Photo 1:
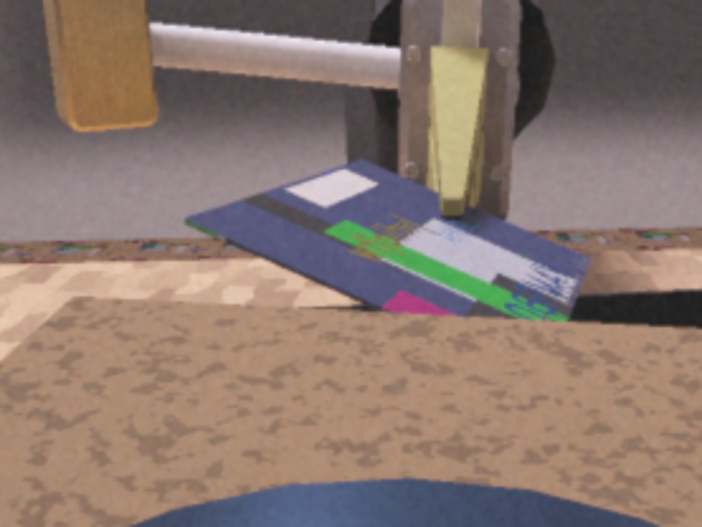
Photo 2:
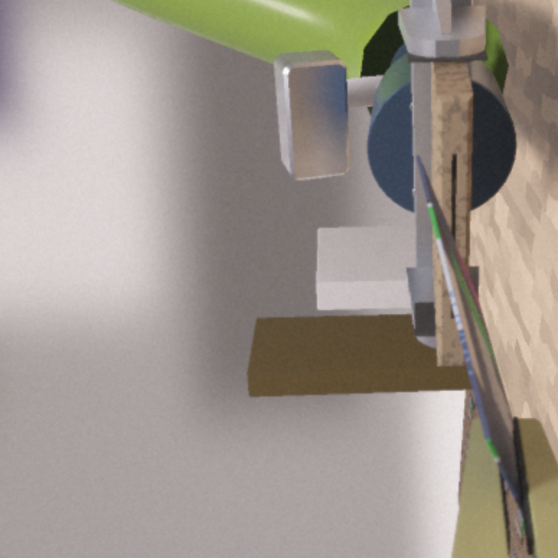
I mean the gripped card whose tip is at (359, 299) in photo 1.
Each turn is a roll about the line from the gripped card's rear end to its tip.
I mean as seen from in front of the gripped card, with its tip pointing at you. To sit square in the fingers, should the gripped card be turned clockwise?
No
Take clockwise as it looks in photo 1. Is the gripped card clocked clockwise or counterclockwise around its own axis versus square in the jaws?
Clockwise
